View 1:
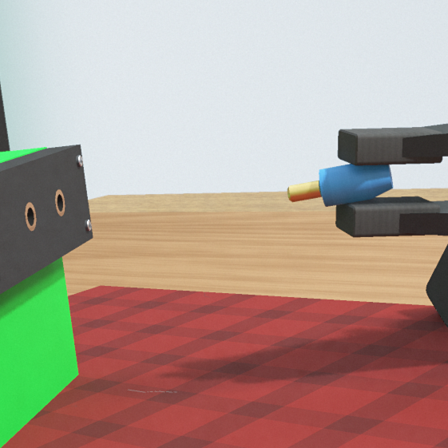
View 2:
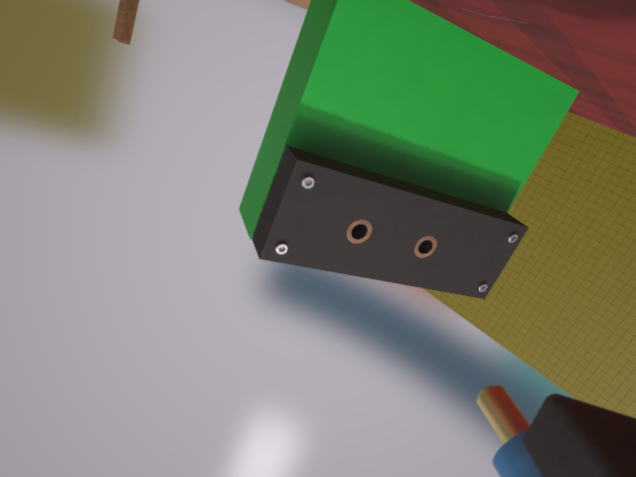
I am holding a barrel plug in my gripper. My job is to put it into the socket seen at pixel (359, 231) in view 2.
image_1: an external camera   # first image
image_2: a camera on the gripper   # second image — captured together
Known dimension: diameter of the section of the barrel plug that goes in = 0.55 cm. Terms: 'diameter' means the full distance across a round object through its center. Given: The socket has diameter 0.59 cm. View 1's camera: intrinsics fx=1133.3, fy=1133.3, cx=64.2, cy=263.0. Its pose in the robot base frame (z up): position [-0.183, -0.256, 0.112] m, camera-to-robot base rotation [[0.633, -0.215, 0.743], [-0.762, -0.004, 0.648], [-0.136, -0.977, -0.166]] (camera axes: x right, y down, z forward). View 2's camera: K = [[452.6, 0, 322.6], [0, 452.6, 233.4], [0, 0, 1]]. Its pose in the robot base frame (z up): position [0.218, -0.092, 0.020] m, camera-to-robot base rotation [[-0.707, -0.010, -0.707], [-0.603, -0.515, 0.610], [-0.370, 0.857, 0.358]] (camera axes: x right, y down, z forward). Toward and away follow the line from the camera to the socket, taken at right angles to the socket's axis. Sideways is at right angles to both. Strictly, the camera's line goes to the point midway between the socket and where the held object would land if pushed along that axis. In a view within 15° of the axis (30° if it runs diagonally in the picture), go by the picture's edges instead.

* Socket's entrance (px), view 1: [60, 202]
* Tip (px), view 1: [288, 194]
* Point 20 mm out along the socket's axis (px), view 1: [116, 197]
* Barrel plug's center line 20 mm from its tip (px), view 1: [351, 183]
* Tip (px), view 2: [488, 392]
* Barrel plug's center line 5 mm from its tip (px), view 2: [504, 415]
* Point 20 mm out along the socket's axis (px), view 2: [385, 263]
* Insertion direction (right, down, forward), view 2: [-0.31, -0.48, 0.82]
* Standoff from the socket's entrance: 74.8 mm
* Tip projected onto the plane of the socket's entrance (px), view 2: [344, 212]
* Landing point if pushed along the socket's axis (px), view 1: [70, 214]

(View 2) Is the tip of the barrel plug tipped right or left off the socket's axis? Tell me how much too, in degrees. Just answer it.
4° right

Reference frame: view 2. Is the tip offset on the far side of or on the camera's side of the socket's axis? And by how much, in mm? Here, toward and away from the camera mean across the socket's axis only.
10.0 mm to the camera's side

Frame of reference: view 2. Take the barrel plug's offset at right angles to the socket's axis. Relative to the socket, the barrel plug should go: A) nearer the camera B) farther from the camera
B
